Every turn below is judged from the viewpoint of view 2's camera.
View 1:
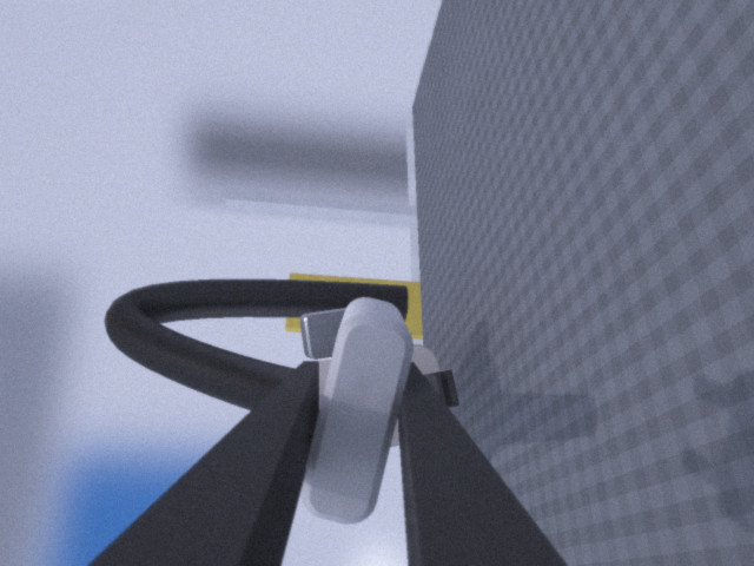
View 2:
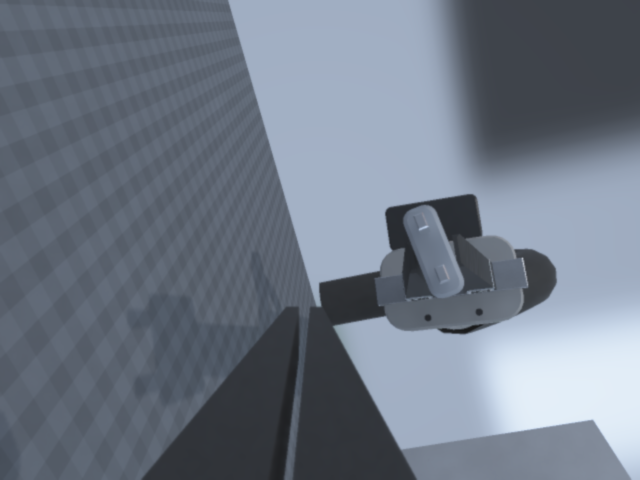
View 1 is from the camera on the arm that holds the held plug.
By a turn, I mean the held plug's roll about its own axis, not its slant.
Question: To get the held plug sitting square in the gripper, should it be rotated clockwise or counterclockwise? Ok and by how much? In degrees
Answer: 13 deg clockwise
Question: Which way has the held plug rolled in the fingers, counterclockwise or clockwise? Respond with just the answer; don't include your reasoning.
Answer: counterclockwise
